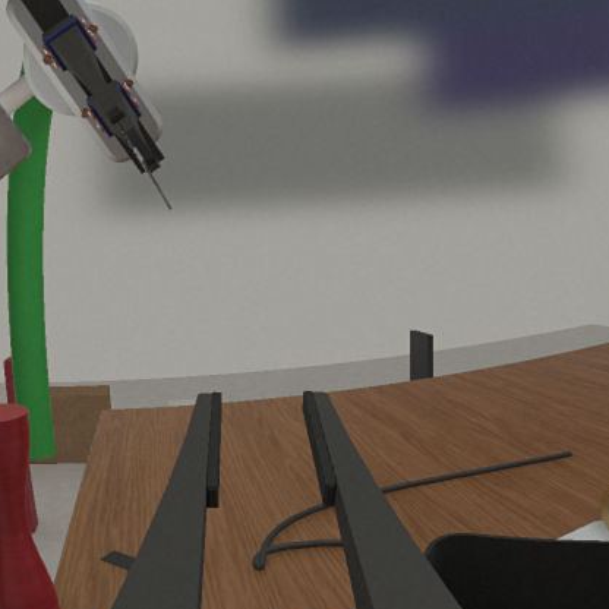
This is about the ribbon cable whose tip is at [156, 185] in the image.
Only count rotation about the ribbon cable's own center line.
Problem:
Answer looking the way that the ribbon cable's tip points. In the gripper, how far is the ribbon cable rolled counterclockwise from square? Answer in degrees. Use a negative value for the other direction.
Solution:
+4
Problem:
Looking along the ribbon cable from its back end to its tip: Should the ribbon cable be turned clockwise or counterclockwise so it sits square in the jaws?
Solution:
clockwise
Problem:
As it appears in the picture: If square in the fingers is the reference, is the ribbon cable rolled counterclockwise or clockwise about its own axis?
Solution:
clockwise
